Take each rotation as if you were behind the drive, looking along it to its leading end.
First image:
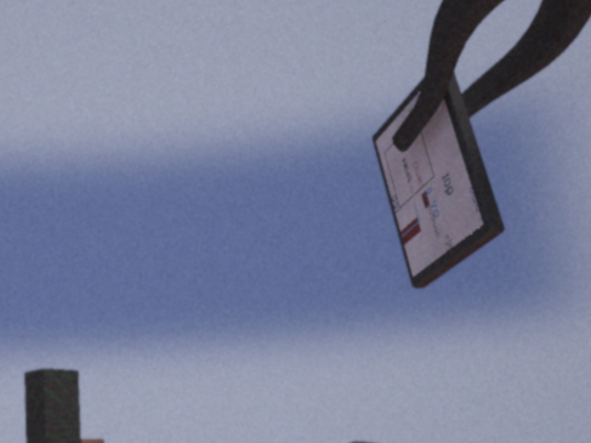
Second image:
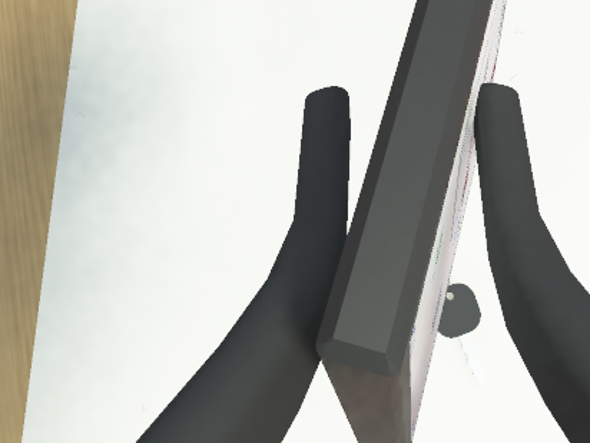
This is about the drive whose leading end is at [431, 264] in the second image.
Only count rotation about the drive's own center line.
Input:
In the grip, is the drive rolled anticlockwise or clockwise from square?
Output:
clockwise

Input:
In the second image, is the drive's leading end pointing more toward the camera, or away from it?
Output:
away

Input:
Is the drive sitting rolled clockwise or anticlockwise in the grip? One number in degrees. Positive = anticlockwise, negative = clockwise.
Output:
-16
